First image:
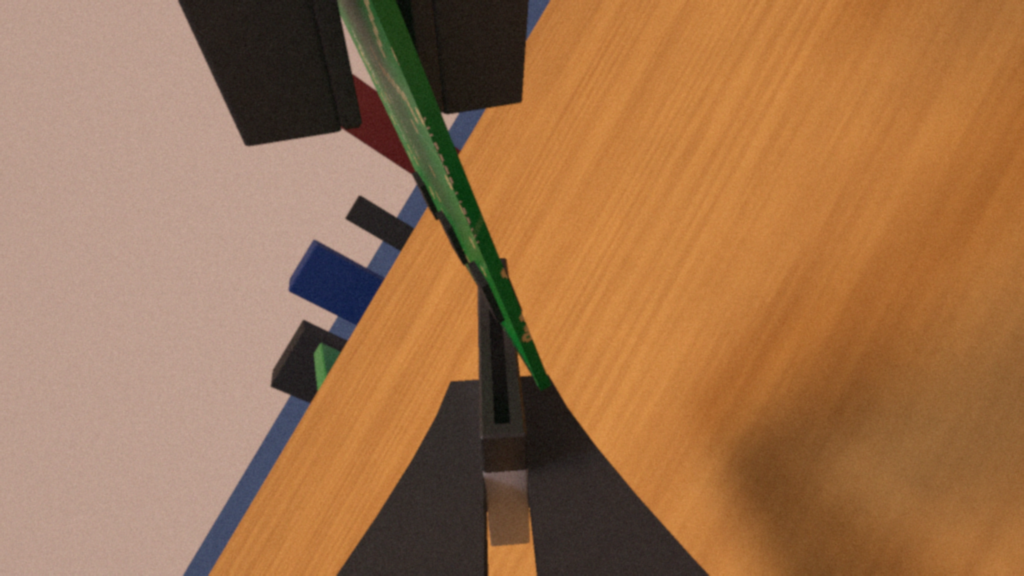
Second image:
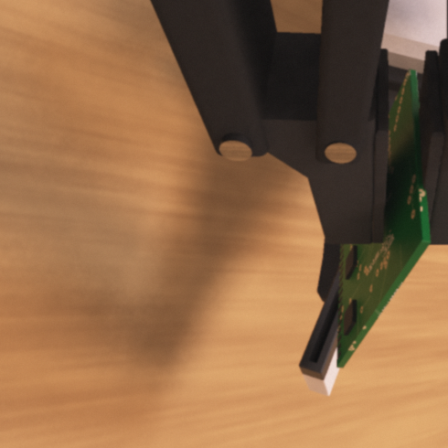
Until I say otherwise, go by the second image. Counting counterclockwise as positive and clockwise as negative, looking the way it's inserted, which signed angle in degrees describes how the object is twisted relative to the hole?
18°
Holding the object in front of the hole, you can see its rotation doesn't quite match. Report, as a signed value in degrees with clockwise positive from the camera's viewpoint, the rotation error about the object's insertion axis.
-18 degrees
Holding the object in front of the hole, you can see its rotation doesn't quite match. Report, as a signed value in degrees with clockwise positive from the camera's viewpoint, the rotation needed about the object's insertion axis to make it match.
+18 degrees
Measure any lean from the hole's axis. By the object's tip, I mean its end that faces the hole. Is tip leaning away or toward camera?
toward
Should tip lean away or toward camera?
away
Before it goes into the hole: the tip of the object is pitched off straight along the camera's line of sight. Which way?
Toward the lens
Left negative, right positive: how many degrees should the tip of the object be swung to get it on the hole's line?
18°
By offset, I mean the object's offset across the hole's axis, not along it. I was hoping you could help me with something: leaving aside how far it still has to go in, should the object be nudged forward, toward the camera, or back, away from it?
back
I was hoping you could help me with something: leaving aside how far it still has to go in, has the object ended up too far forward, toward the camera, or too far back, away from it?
forward
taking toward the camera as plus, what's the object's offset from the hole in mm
+3 mm
